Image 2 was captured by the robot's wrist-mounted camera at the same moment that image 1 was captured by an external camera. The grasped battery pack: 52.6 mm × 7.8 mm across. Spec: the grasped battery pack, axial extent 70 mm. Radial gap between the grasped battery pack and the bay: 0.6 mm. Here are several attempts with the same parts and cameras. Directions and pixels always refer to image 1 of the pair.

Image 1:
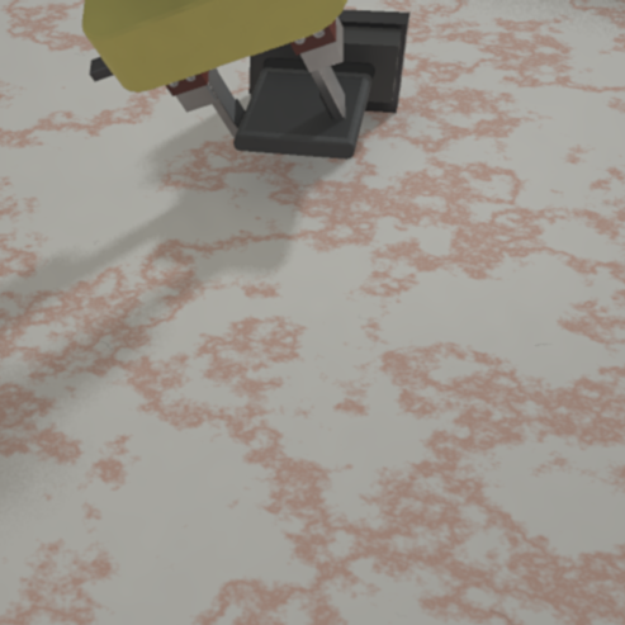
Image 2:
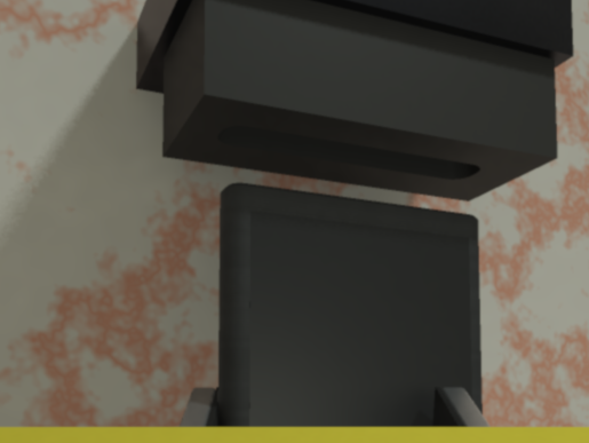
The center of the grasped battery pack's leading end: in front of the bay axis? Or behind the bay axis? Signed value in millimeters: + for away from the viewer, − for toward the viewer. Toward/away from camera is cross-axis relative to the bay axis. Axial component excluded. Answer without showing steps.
0.2
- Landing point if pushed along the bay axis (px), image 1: (318, 69)

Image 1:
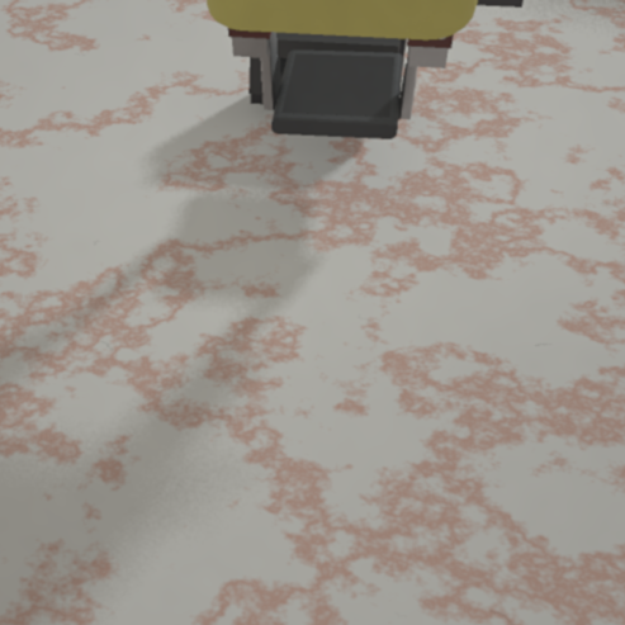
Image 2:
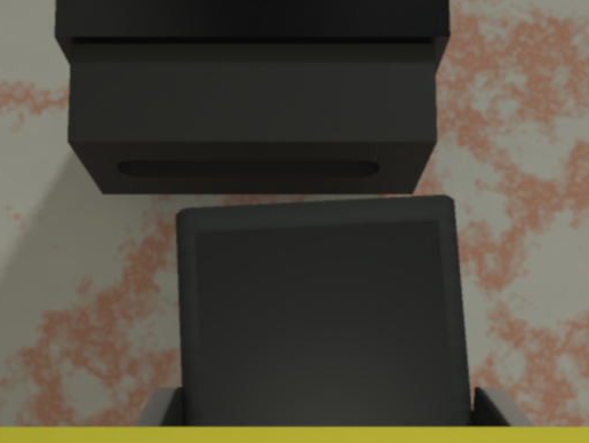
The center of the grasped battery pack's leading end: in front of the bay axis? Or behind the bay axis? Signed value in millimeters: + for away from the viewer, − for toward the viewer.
-13.5
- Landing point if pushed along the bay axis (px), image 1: (347, 48)

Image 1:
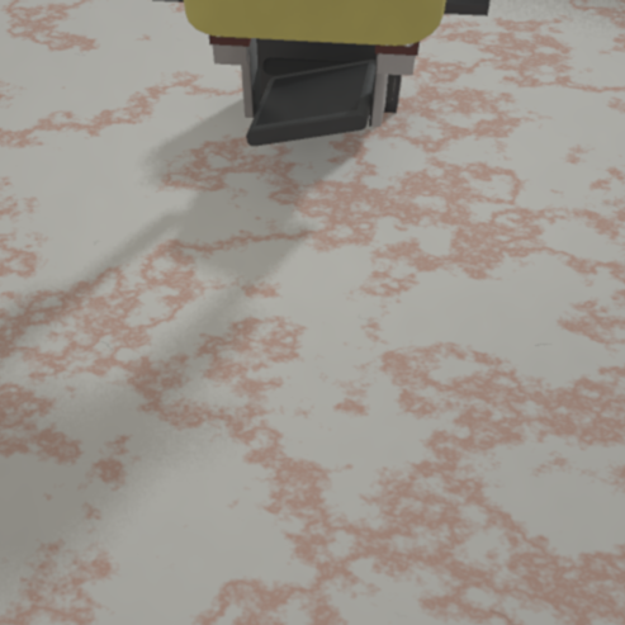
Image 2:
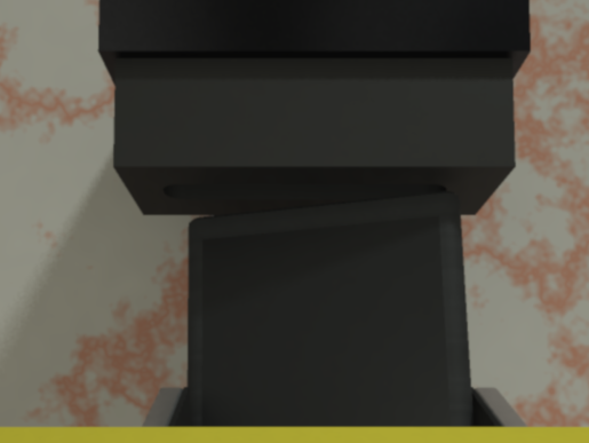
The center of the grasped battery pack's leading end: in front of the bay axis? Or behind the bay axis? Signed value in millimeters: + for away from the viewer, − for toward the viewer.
1.0
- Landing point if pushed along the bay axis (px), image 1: (324, 72)

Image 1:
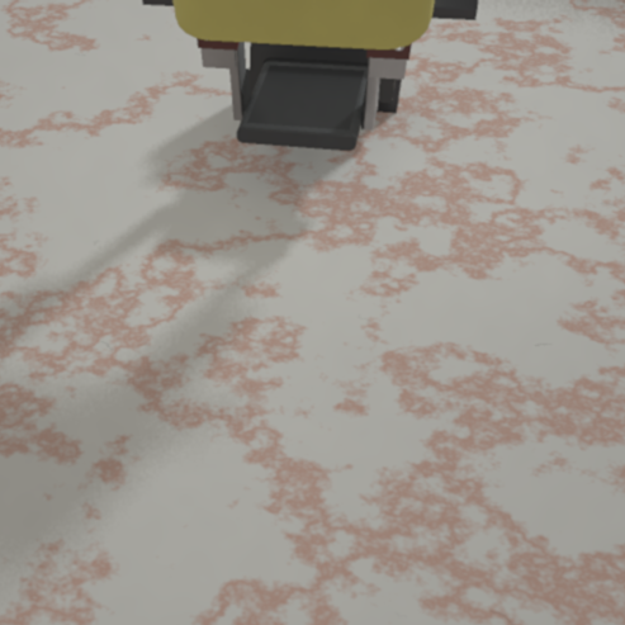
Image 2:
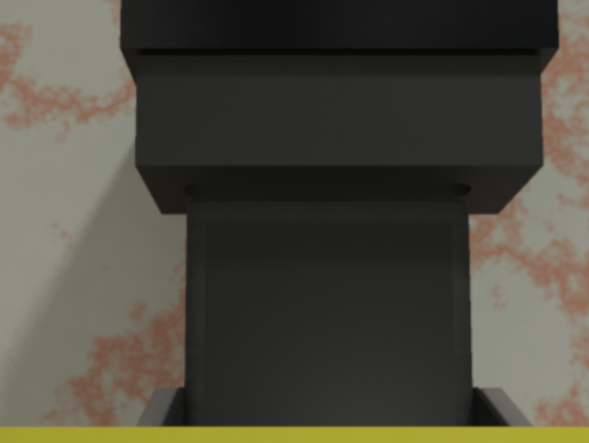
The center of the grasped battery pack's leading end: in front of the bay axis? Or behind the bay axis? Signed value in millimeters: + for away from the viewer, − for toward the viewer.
0.0
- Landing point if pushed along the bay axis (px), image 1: (318, 68)

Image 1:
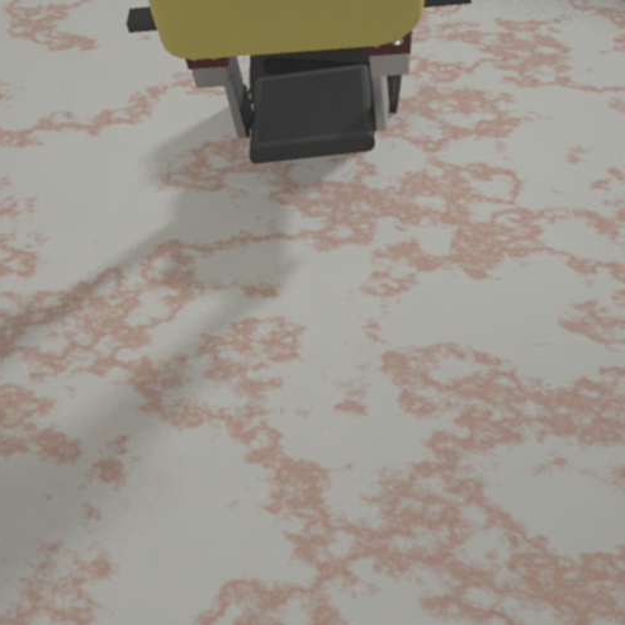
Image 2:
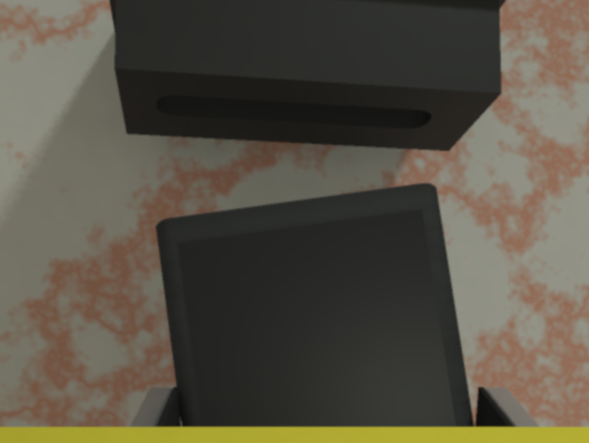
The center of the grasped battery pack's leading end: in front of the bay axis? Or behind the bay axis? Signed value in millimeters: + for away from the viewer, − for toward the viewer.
-4.1
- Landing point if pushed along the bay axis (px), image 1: (317, 60)

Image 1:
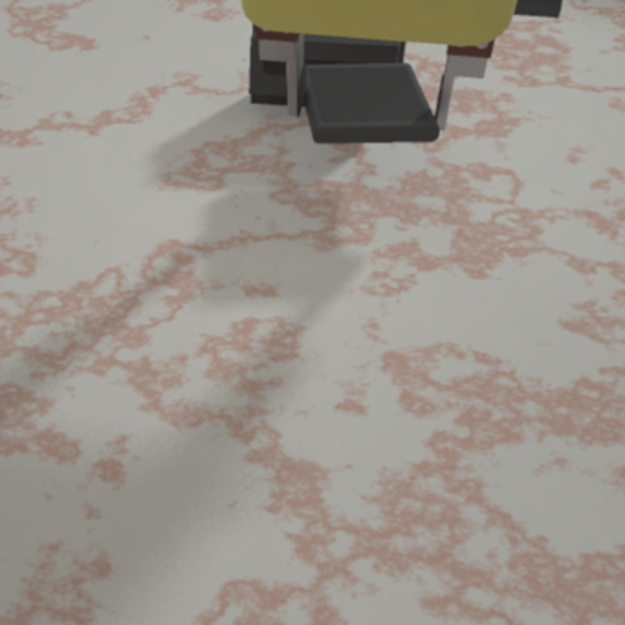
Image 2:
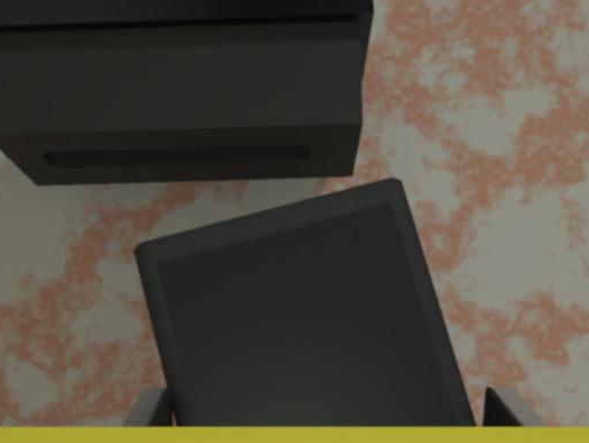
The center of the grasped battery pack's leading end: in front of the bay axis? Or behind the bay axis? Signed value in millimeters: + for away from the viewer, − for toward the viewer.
-9.7
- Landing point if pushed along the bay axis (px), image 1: (357, 58)
